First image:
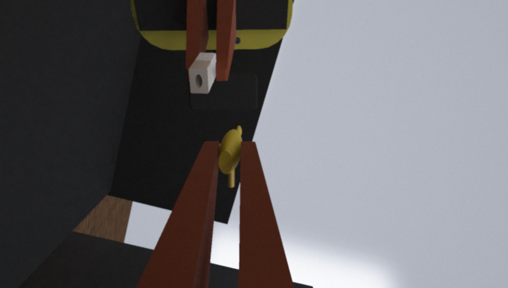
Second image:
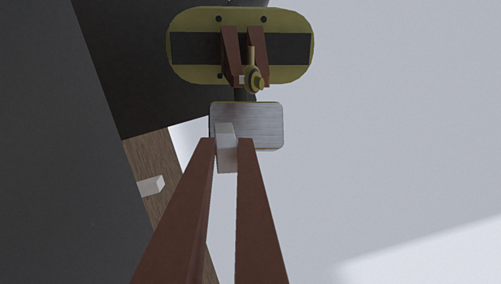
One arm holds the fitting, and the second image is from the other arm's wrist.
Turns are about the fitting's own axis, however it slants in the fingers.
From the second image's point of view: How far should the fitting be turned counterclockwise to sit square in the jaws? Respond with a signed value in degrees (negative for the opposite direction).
0
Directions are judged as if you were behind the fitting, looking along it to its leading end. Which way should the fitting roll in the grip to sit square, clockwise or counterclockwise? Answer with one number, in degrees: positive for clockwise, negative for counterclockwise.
0
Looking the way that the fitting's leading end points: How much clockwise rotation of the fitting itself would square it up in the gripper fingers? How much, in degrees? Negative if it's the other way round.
0
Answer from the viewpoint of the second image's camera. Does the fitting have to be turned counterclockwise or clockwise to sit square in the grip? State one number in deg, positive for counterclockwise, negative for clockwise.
0
